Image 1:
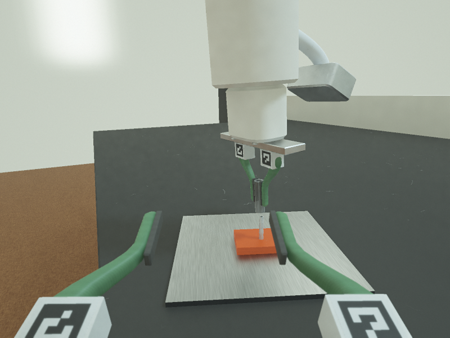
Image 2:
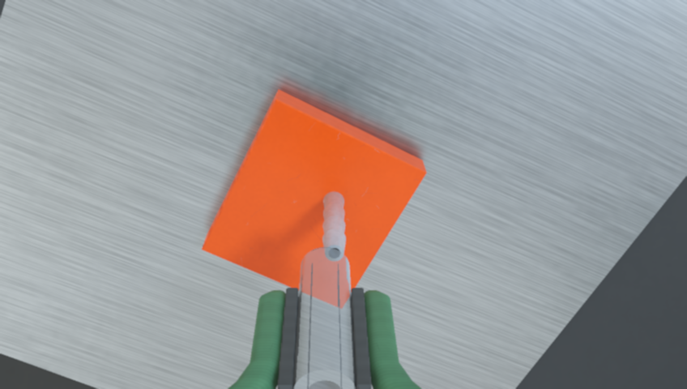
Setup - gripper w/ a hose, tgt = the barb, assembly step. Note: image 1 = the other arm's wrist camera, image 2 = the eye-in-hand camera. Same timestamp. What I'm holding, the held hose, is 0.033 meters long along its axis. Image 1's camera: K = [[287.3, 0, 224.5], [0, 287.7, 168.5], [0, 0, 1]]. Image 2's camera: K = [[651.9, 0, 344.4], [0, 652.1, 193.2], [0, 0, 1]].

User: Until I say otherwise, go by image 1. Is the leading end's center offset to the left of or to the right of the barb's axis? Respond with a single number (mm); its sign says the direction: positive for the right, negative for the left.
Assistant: -1.3

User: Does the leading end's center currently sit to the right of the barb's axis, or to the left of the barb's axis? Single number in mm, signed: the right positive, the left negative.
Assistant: -1.3

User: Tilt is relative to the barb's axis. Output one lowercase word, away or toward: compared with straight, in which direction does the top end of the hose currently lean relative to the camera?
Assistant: toward

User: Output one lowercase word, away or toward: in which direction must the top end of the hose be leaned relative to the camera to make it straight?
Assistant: away

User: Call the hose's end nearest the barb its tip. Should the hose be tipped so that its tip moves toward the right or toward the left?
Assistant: Its tip should move toward the left.

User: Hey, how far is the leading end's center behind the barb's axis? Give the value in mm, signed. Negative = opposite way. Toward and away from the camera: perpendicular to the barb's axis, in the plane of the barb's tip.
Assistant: 1.3
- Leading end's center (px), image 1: (260, 211)
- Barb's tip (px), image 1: (261, 216)
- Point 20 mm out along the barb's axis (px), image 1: (261, 197)
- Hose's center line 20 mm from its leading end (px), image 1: (259, 192)
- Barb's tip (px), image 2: (334, 253)
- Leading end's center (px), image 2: (325, 266)
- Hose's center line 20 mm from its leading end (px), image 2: (324, 336)
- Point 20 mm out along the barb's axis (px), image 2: (335, 312)
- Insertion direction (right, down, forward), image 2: [-0.02, -0.42, 0.91]
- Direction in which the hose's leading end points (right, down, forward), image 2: [-0.02, -0.48, 0.88]
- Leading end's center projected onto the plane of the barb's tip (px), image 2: (325, 254)
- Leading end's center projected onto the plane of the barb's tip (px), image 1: (260, 216)
